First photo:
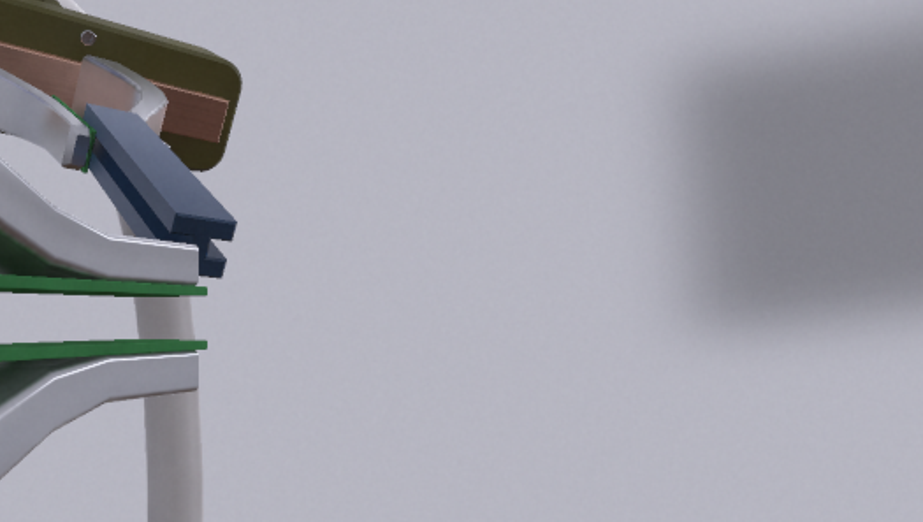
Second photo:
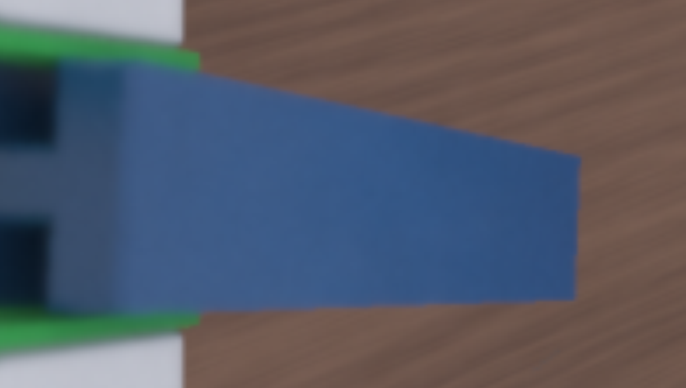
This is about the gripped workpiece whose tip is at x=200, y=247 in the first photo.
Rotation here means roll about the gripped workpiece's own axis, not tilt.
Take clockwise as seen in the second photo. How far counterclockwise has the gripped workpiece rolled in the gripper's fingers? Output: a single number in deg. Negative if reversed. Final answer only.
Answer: -2

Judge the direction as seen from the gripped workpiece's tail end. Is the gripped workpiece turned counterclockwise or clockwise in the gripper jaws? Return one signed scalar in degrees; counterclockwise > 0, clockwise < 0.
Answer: -2
